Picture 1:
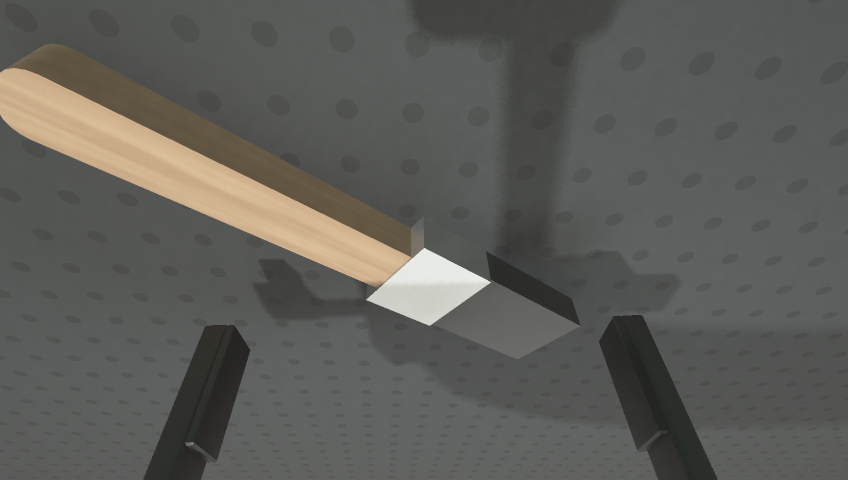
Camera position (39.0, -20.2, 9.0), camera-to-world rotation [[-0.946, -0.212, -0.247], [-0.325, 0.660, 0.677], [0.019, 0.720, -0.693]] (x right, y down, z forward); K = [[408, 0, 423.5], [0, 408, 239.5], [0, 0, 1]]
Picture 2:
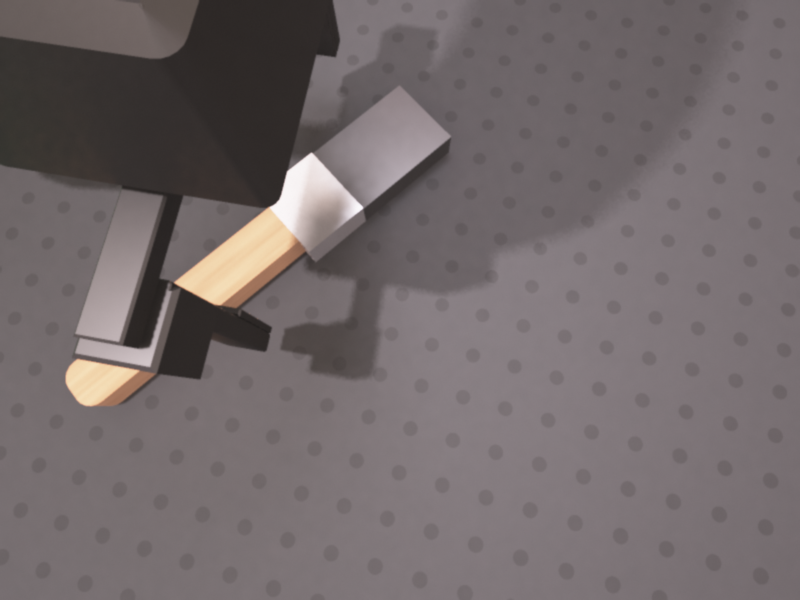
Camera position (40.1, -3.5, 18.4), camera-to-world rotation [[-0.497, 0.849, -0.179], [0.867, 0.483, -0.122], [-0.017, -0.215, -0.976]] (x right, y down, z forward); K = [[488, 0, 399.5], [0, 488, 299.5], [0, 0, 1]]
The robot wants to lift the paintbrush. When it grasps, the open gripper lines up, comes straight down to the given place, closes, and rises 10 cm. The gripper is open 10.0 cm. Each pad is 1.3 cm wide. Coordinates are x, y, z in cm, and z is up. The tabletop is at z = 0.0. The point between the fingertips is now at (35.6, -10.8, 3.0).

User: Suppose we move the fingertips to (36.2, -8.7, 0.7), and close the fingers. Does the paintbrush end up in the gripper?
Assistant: No.
